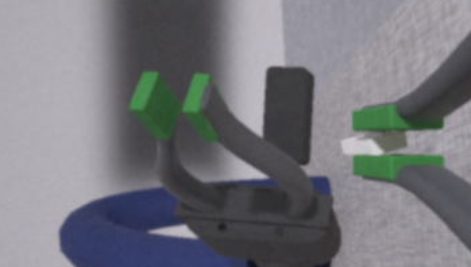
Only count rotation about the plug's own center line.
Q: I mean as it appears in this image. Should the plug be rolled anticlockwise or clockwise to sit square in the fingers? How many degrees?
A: clockwise, 13°
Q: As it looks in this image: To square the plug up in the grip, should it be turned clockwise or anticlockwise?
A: clockwise
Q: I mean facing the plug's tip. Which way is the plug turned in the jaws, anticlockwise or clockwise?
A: clockwise
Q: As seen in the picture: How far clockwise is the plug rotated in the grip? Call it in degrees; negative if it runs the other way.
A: -13
